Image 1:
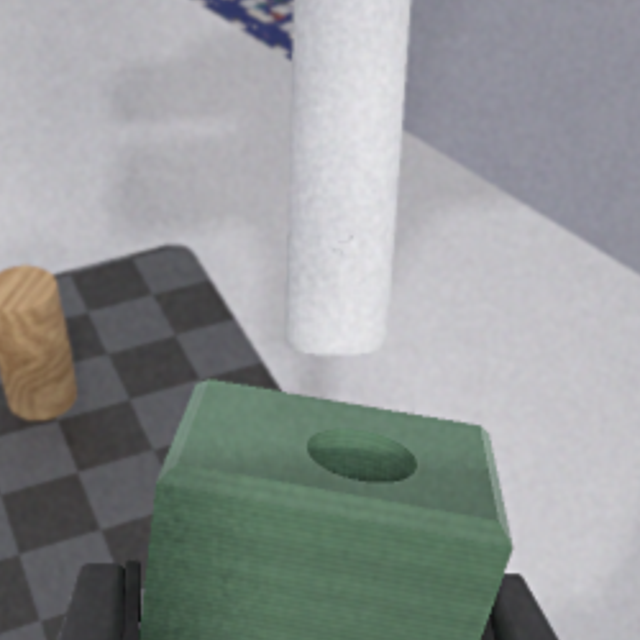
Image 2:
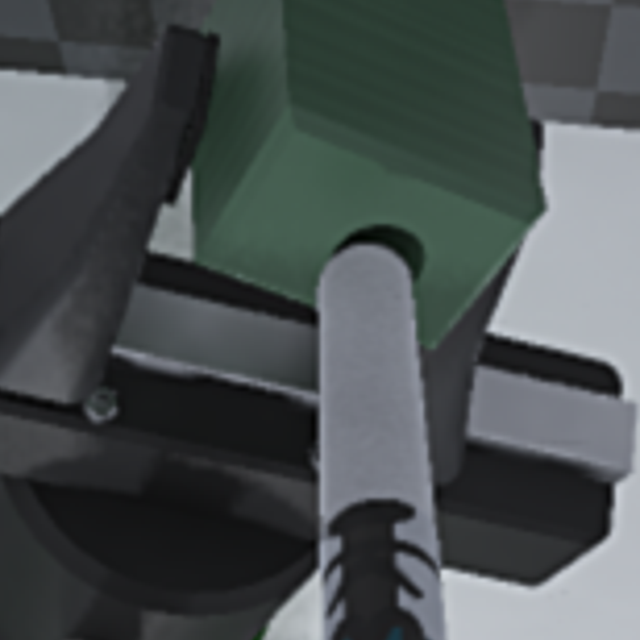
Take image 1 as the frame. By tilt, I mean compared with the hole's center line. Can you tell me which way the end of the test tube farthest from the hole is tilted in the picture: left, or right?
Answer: Left
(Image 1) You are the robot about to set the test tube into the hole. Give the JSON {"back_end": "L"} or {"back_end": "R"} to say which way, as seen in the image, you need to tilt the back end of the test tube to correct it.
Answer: {"back_end": "R"}
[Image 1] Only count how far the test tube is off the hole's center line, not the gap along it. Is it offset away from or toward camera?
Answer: Away
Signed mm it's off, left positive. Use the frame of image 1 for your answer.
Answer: 4.4 mm
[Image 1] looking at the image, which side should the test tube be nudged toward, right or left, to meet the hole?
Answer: right
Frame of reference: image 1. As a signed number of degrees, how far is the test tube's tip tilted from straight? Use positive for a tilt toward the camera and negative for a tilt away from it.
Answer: +10°
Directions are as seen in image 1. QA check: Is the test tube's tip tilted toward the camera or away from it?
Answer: The tip is tilted 10° toward the camera.
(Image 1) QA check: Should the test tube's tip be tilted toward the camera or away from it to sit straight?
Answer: The tip should be tilted 10° away from the camera.
